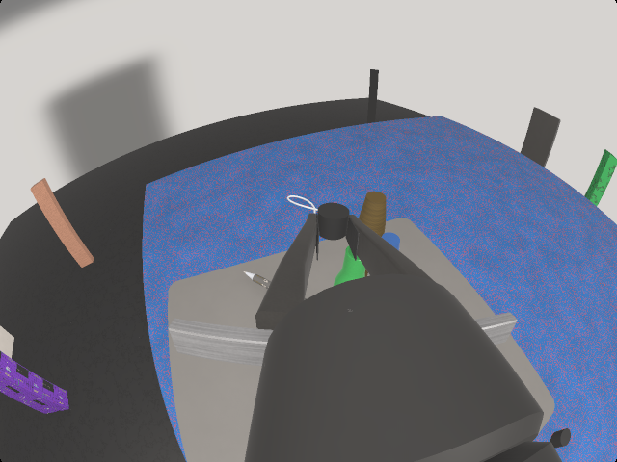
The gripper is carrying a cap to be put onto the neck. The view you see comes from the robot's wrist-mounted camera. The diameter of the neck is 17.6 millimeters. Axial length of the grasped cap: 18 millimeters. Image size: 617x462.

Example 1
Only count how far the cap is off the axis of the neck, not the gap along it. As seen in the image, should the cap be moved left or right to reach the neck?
Right

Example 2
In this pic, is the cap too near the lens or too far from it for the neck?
Too far
